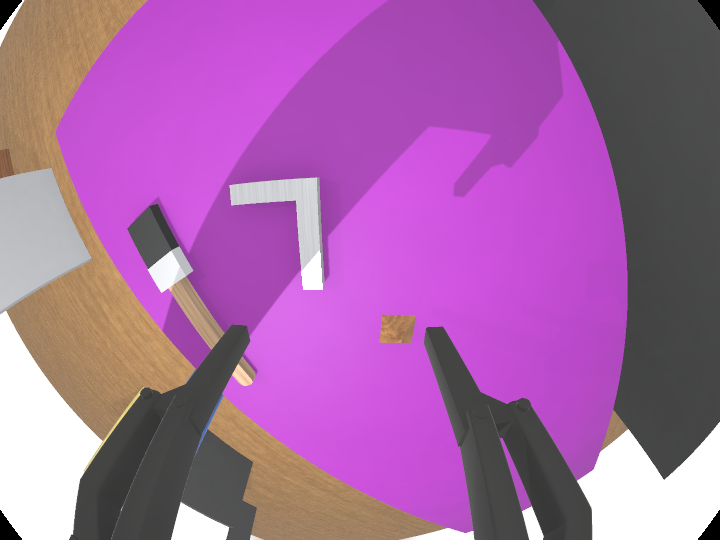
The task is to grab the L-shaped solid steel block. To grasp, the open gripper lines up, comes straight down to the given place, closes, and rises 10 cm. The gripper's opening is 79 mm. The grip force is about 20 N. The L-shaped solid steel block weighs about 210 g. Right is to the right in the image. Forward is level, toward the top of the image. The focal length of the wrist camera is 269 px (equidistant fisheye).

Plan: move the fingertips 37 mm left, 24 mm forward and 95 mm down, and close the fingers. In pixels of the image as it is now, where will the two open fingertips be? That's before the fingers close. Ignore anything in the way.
[245, 234] and [346, 231]

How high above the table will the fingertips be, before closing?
7 mm

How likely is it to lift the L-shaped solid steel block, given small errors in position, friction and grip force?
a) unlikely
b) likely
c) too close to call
b
